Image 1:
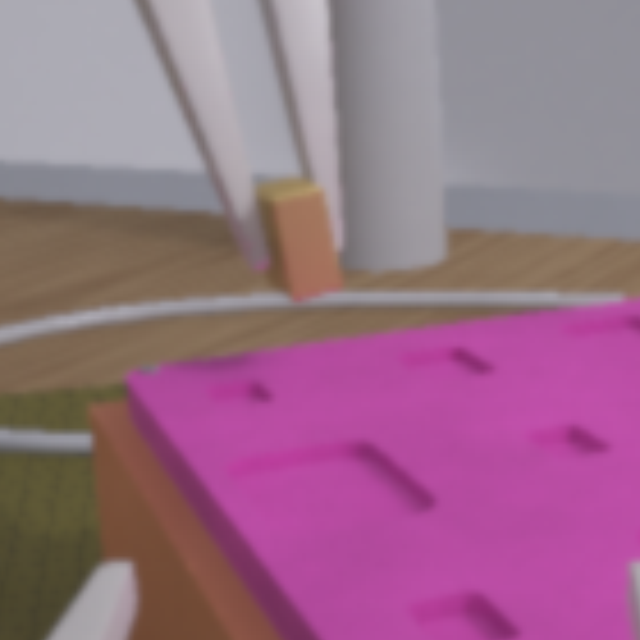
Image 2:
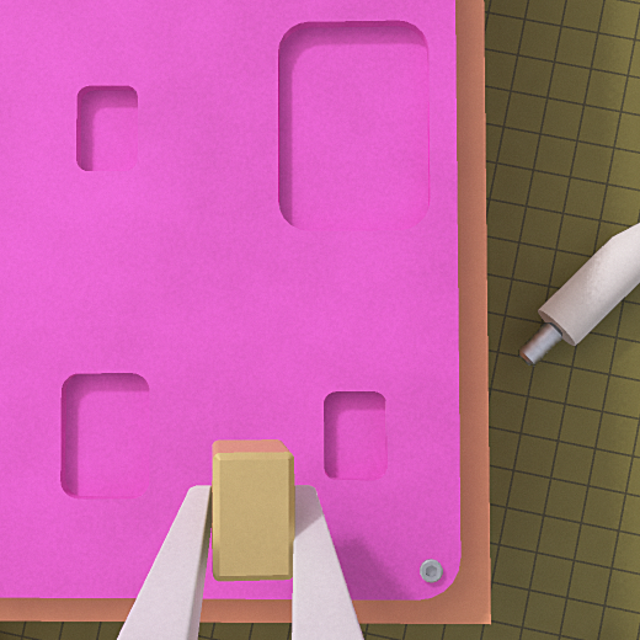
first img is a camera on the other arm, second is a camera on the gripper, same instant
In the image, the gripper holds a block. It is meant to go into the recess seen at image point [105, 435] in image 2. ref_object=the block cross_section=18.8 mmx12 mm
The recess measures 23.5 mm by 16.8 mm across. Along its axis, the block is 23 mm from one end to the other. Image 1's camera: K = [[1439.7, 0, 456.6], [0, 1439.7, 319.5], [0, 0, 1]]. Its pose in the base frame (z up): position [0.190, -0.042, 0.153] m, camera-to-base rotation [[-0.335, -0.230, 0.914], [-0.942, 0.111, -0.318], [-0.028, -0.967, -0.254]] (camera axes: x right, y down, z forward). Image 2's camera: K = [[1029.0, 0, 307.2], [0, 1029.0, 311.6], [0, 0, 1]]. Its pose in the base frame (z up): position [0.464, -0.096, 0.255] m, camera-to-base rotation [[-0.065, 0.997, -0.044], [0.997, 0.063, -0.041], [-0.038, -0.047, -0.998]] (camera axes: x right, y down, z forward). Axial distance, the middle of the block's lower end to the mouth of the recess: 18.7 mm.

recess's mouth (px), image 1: [444, 363]
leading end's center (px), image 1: [305, 288]
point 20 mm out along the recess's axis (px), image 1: [442, 275]
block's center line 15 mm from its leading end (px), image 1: [292, 222]
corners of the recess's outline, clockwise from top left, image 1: [390, 355], [458, 345], [501, 371], [430, 382]
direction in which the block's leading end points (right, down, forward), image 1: [0.16, 0.94, 0.29]
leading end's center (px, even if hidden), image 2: [247, 495]
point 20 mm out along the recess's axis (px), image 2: [77, 444]
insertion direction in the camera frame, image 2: [0.04, 0.05, 1.00]
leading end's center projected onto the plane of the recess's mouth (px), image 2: [257, 482]
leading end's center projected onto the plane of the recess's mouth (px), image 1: [309, 371]
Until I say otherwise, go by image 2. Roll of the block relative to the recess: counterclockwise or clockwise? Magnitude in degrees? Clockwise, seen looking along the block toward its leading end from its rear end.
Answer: 0°
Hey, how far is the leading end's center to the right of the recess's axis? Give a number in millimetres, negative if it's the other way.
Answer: 29
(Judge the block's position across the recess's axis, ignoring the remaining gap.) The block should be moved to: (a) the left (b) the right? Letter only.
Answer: a
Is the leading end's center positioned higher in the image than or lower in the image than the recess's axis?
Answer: lower
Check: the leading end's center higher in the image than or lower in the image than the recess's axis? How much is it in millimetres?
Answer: 9 mm lower
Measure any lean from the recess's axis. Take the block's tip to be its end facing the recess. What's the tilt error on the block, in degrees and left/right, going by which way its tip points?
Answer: 8° left
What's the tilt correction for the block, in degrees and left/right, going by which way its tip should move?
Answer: 8° right
